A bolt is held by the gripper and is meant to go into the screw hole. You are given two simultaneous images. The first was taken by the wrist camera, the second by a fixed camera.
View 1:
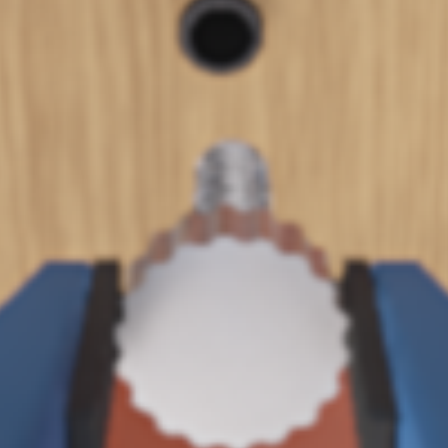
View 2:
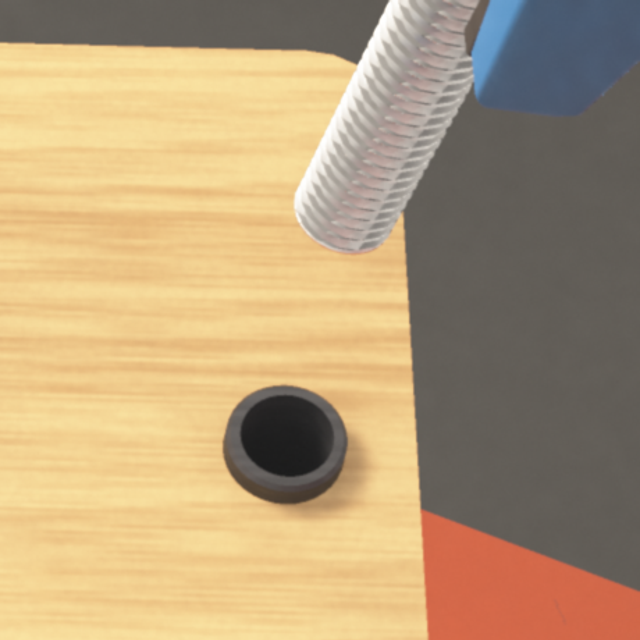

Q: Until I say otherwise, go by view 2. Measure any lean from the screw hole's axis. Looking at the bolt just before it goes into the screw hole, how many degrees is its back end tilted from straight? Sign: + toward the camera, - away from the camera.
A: -4°

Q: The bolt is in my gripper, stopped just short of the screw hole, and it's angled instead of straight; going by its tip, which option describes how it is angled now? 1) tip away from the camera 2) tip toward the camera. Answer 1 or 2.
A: 2

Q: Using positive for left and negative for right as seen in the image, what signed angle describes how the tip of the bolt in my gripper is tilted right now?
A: 9°

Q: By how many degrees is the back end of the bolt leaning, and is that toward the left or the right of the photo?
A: 9°, toward the right.
